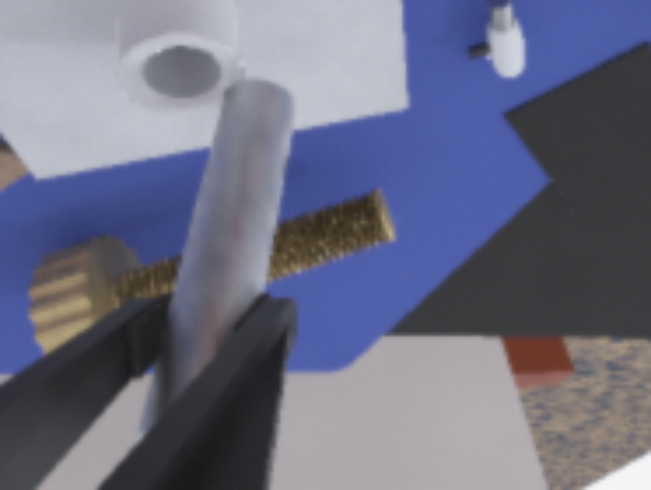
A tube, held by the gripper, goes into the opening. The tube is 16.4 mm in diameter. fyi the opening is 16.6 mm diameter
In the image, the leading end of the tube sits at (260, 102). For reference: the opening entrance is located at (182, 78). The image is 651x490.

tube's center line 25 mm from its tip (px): (241, 192)
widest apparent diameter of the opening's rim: 79 px
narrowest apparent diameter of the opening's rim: 52 px
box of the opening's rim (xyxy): [142, 51, 221, 103]
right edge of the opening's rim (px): (221, 75)
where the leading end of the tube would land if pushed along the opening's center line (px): (258, 88)
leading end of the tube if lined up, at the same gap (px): (183, 92)
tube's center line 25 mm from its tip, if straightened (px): (273, 189)
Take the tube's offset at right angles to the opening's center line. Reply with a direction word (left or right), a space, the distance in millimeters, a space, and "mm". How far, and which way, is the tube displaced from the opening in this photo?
right 16.3 mm
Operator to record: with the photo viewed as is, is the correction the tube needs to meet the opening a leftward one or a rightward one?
Leftward
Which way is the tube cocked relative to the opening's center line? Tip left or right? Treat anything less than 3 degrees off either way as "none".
right
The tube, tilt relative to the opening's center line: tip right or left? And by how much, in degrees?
15 degrees right
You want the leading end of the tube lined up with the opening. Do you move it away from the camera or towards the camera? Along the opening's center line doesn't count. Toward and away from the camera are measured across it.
towards
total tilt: 15 degrees
